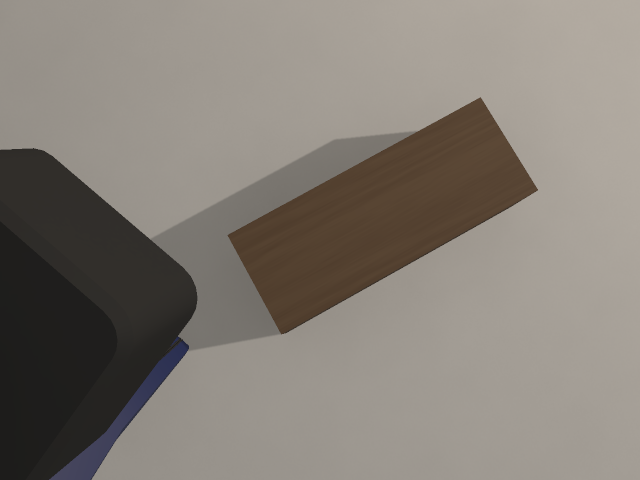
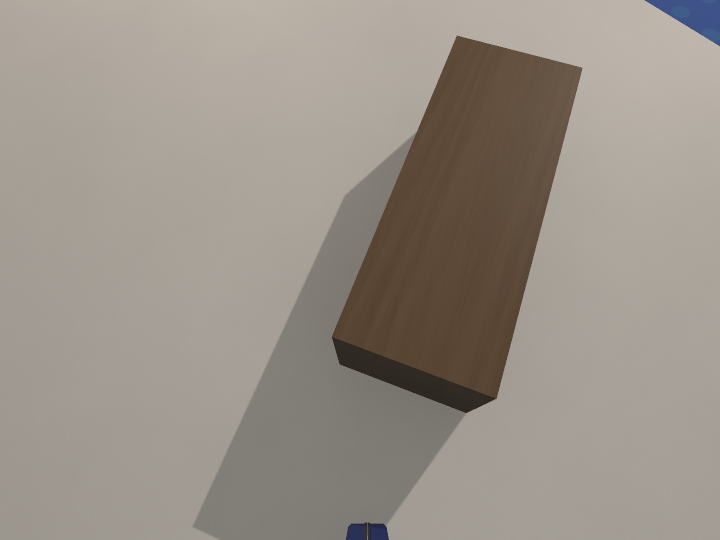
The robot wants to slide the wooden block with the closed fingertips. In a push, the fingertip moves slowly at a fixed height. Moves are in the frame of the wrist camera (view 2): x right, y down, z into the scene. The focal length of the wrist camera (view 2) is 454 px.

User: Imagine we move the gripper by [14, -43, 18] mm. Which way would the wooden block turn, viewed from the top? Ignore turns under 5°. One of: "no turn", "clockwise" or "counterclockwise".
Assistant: no turn

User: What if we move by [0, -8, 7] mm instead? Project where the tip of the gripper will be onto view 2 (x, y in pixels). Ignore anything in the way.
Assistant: [366, 485]
